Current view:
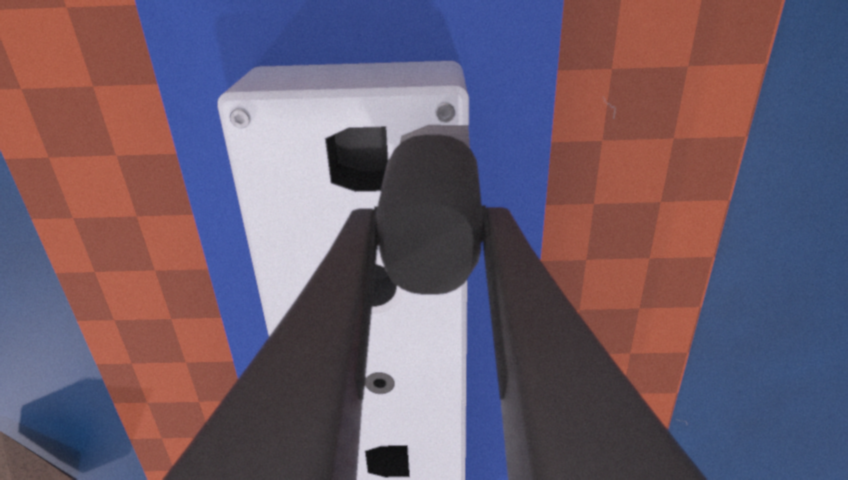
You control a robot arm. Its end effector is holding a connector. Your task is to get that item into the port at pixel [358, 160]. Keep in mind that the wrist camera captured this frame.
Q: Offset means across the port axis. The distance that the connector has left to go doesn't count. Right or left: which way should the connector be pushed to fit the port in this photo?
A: It should be pushed to the left.

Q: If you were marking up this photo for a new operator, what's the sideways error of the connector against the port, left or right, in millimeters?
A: Right, 17.7 mm

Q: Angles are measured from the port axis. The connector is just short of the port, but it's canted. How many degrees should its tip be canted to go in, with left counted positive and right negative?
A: +1.8°

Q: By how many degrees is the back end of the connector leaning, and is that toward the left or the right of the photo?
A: 1.8°, toward the left.

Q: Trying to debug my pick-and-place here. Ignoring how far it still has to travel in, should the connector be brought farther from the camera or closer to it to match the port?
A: Farther

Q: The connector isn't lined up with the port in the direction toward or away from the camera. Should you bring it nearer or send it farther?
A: Farther
